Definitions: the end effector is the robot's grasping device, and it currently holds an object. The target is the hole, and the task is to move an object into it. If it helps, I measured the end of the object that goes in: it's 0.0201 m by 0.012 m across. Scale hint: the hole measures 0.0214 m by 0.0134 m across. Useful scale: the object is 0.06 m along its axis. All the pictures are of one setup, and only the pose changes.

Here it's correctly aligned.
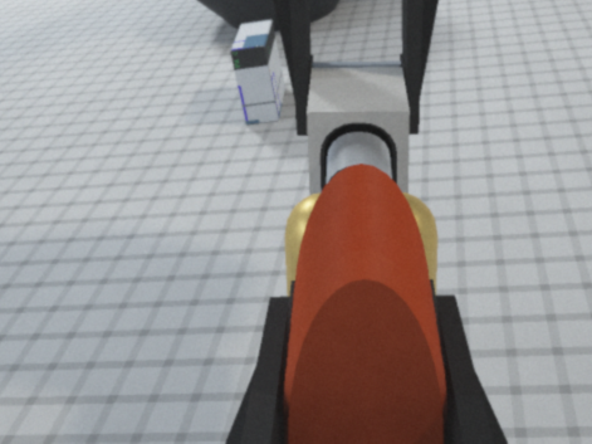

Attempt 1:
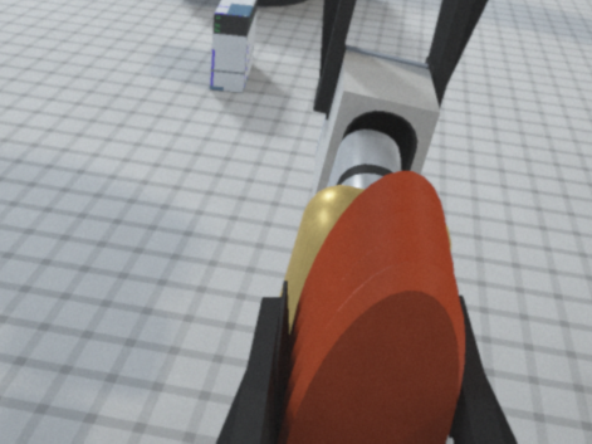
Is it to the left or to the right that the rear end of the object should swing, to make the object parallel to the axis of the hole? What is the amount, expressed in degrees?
right, 1°

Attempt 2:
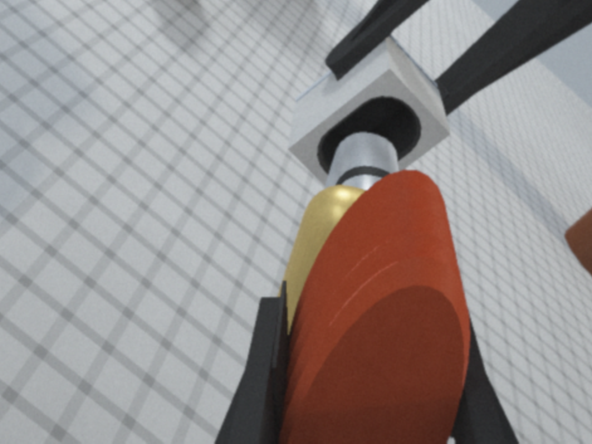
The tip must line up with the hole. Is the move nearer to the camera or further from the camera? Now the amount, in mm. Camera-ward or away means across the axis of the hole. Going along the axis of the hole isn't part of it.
nearer, 2.4 mm
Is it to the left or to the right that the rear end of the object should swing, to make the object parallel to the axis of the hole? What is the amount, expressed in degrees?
0°

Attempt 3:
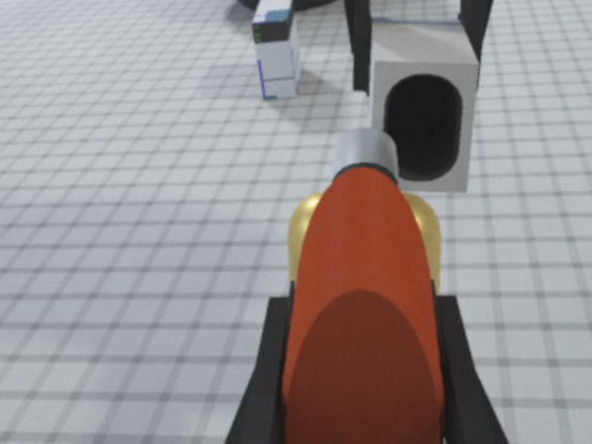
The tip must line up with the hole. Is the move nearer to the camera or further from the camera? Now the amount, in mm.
nearer, 7.4 mm
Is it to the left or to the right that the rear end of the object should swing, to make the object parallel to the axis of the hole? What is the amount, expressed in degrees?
right, 2°

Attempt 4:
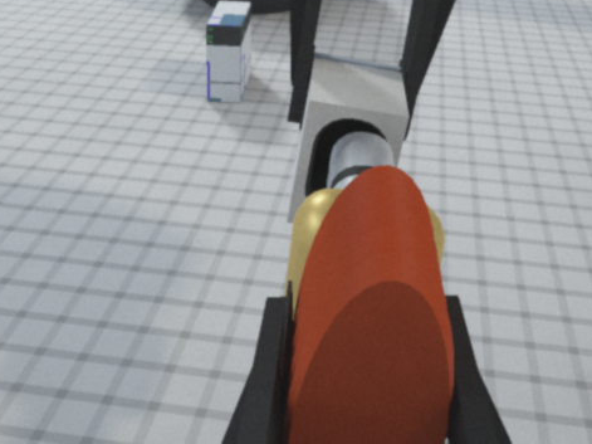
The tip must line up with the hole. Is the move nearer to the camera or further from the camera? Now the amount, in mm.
nearer, 0.2 mm
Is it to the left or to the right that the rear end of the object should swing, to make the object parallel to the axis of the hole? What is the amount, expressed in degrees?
0°

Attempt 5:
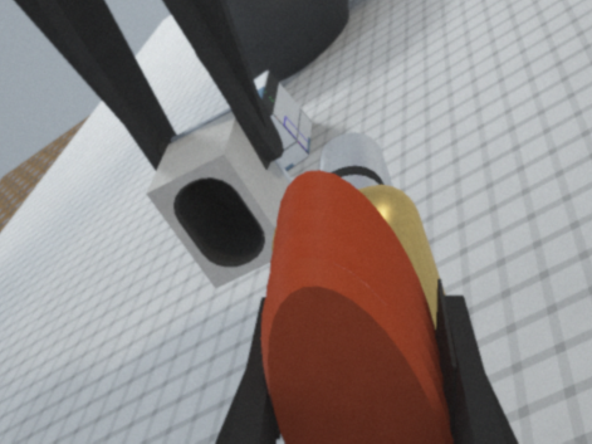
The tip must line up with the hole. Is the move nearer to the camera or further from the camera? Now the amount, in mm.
further, 21.4 mm
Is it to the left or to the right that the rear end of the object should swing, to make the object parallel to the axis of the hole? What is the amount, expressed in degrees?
0°

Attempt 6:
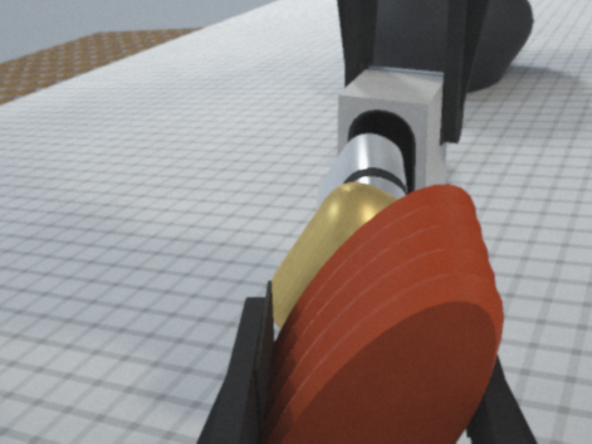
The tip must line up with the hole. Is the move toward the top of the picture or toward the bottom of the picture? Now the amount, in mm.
down, 2.1 mm
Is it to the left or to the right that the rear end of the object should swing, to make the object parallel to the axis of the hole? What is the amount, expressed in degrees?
left, 18°

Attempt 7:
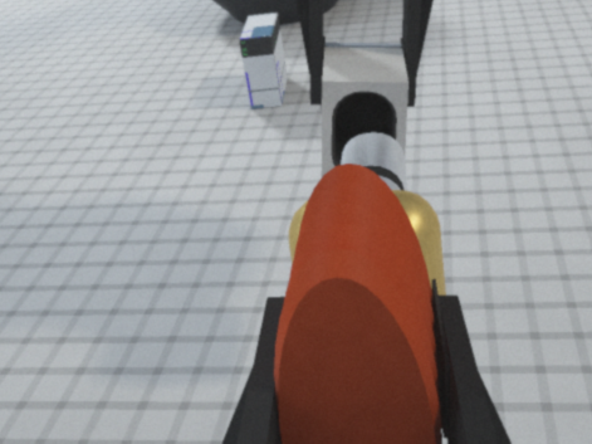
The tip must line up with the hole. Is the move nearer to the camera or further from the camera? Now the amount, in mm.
further, 5.3 mm
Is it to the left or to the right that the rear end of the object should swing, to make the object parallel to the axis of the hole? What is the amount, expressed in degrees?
right, 4°
